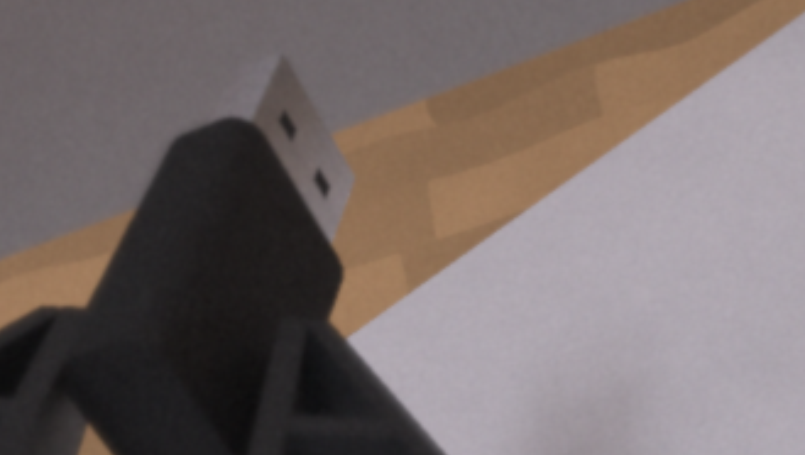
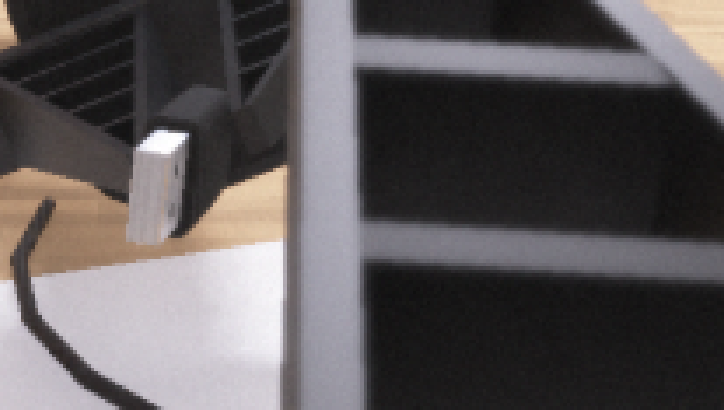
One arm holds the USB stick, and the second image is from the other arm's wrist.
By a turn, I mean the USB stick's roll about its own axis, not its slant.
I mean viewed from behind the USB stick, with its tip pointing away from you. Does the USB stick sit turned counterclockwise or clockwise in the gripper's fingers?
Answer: counterclockwise

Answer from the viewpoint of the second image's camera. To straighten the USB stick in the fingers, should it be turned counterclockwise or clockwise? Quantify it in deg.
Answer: counterclockwise, 30°

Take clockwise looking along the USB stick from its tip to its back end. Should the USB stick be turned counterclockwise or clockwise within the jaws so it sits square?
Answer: counterclockwise

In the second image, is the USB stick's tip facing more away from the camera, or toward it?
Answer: toward
